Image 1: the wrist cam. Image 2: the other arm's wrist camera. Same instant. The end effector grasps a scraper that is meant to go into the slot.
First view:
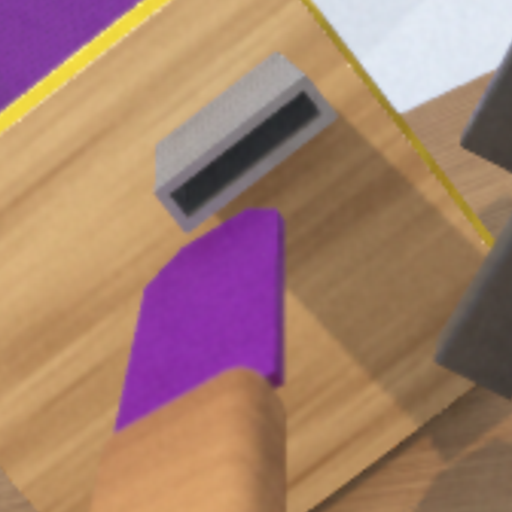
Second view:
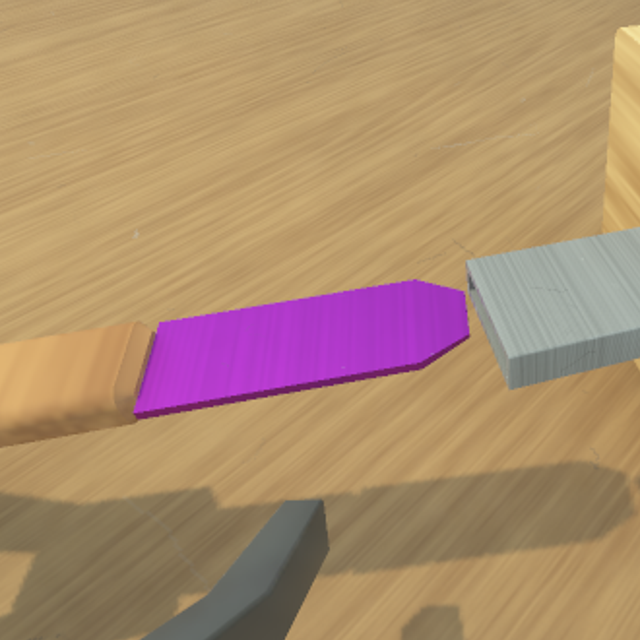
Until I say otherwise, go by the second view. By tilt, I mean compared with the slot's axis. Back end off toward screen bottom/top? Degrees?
Toward screen top, 2°

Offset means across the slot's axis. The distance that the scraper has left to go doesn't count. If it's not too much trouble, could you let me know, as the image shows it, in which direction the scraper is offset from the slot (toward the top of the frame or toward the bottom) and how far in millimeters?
Toward the top of the frame, 2 mm

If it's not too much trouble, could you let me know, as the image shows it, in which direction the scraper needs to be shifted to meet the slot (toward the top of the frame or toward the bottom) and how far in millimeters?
Toward the bottom of the frame, 2 mm

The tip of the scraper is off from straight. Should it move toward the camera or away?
away

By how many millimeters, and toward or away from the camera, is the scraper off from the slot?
10 mm away from the camera.
